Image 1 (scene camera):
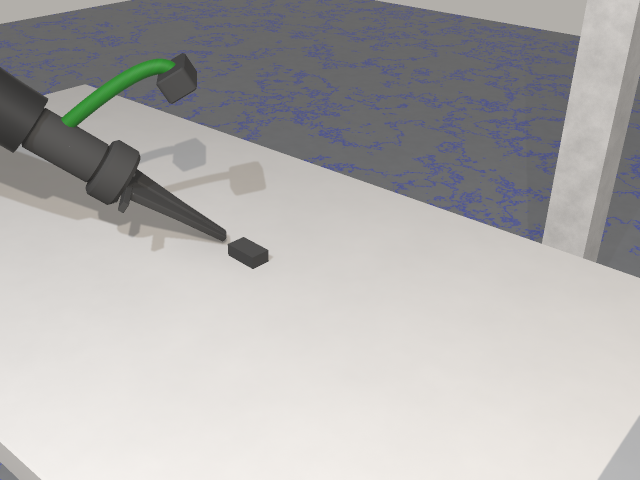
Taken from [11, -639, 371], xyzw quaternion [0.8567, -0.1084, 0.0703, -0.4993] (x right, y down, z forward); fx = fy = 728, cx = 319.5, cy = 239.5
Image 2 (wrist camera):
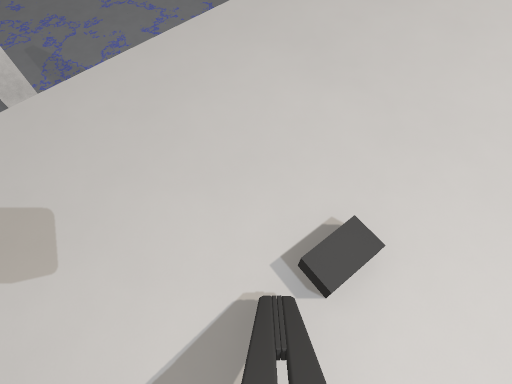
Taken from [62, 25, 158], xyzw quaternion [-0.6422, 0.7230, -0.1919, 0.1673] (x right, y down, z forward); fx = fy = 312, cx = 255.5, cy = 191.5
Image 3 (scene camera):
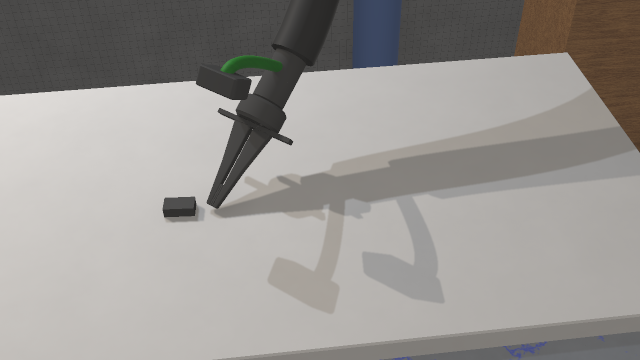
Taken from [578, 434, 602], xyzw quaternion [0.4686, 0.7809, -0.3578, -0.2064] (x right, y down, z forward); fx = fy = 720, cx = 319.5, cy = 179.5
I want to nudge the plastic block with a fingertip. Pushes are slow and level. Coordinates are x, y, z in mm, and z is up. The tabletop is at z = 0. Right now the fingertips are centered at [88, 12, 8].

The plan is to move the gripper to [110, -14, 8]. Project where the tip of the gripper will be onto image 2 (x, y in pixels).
[320, 248]

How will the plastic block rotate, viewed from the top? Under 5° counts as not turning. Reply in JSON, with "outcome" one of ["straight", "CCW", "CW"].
{"outcome": "CW"}

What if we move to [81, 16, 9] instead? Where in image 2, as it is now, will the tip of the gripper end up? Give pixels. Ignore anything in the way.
[269, 316]
